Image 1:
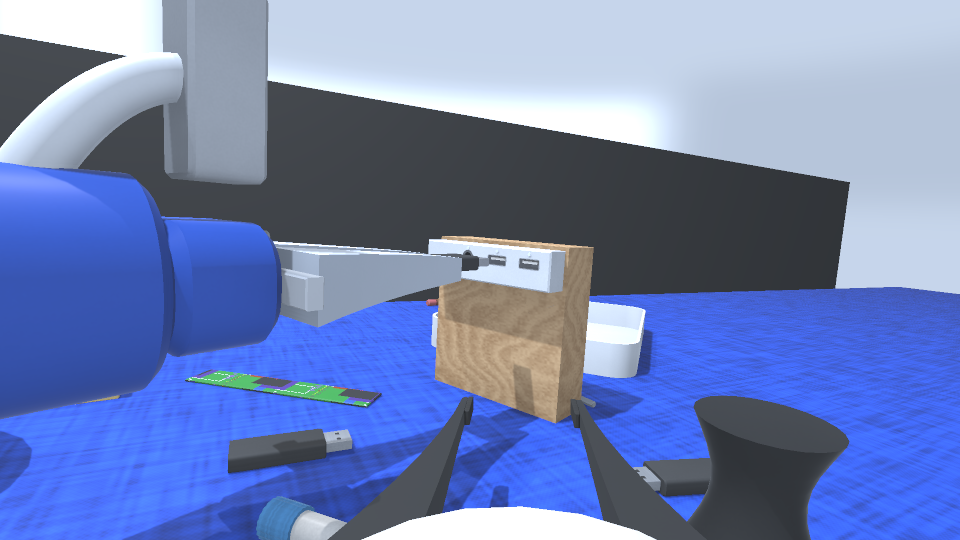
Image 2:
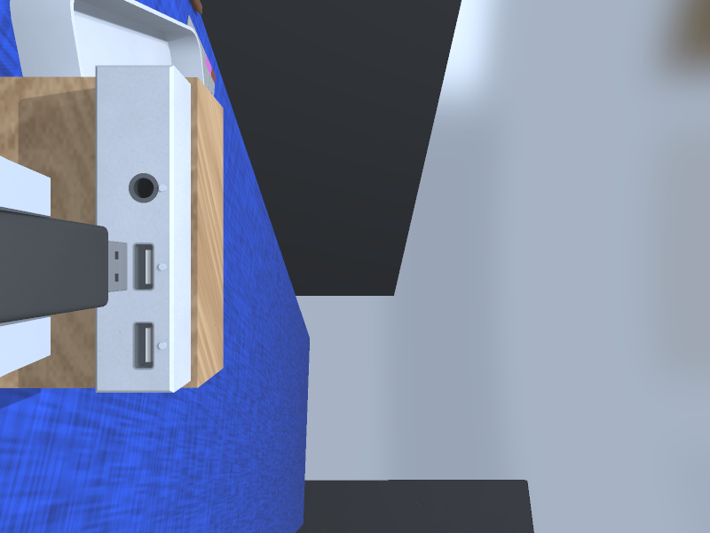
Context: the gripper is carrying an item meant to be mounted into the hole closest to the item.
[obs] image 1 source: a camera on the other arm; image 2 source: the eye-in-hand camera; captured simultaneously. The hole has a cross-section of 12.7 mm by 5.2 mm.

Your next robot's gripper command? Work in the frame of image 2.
It's lined up and straight, so slide it straight in.
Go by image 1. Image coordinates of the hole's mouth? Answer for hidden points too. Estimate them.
(496,260)
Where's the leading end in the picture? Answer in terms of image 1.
(480,261)
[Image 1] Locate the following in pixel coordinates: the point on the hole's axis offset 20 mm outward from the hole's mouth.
(474,261)
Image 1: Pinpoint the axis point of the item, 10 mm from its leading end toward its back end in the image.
(468,261)
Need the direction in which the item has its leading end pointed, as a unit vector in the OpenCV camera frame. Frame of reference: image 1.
[0.64, -0.04, 0.77]
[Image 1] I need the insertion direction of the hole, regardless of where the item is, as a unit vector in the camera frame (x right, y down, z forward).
[0.64, -0.04, 0.77]
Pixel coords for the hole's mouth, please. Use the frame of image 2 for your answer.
(143,266)
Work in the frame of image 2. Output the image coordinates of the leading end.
(118,266)
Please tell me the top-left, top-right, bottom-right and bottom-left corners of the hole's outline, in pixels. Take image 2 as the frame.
(134,244), (152,244), (152,289), (134,289)
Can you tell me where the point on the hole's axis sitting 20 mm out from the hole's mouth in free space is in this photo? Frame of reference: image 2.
(107,266)
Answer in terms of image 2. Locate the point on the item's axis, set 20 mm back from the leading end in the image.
(72,266)
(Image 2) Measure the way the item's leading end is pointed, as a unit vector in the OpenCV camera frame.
[0.00, 0.00, 1.00]
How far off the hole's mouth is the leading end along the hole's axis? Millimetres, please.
14 mm
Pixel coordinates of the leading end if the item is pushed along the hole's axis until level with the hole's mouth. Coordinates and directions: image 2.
(143,266)
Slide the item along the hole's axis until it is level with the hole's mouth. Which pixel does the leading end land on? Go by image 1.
(496,260)
